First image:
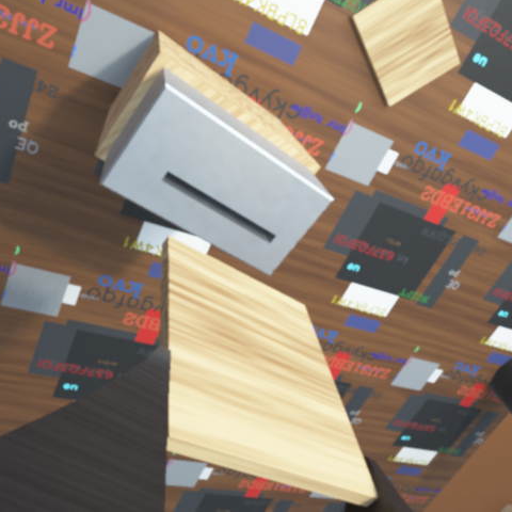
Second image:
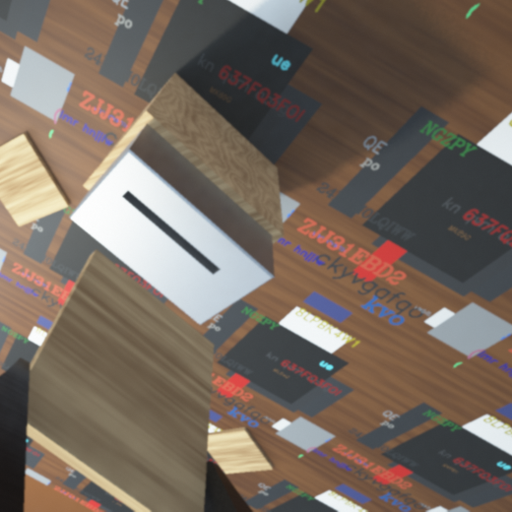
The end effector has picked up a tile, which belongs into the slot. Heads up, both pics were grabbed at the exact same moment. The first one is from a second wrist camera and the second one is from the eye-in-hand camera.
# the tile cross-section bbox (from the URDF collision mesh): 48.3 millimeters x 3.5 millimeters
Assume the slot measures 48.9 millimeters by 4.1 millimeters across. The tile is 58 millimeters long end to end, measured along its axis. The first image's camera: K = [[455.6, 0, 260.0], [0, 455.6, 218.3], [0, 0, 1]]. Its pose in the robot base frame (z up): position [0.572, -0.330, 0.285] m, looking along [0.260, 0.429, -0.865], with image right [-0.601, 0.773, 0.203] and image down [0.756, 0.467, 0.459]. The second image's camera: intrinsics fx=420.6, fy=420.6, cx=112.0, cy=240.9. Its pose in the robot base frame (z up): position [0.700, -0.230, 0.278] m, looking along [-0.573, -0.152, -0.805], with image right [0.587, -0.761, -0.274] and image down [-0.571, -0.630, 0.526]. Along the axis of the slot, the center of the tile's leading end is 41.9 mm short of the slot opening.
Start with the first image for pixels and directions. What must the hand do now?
Tilt the tile's back end 2 deg to the right, pivoting on its leading end. Move the tile 1 mm to the right. Then push it straight in.

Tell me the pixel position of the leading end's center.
(238, 276)

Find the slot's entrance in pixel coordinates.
(222, 209)

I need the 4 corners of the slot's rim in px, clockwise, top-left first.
(167, 171), (276, 235), (270, 243), (161, 180)

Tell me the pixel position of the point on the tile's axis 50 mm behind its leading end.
(272, 433)

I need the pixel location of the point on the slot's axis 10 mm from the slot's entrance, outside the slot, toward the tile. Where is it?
(226, 222)

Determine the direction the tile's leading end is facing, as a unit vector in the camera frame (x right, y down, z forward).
[-0.17, -0.50, 0.85]

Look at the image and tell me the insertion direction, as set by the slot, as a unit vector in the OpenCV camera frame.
[-0.20, -0.46, 0.87]

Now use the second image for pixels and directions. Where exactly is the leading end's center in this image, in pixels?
(153, 300)

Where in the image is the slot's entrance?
(171, 233)

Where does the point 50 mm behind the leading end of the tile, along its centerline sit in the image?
(114, 445)

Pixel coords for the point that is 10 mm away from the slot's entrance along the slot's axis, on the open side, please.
(167, 247)

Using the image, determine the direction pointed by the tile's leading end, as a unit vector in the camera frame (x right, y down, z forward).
[0.25, -0.49, 0.83]

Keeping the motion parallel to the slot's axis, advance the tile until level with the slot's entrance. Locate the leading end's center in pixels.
(174, 232)

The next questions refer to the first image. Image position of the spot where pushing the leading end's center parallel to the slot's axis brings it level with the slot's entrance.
(219, 211)
